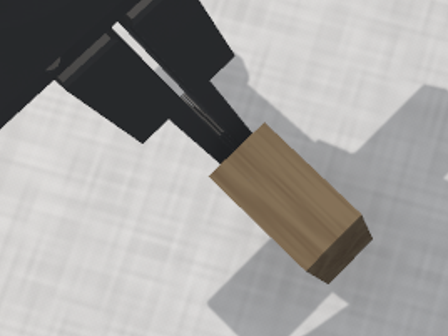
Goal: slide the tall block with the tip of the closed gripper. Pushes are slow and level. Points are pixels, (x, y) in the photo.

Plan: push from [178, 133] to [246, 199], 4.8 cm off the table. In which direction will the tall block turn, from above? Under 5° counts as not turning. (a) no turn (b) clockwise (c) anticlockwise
c
